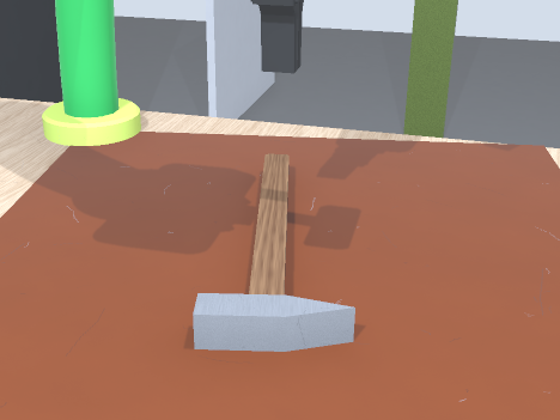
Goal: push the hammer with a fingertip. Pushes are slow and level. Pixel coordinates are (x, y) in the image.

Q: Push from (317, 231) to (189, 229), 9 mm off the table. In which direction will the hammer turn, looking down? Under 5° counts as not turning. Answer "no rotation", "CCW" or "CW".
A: CCW
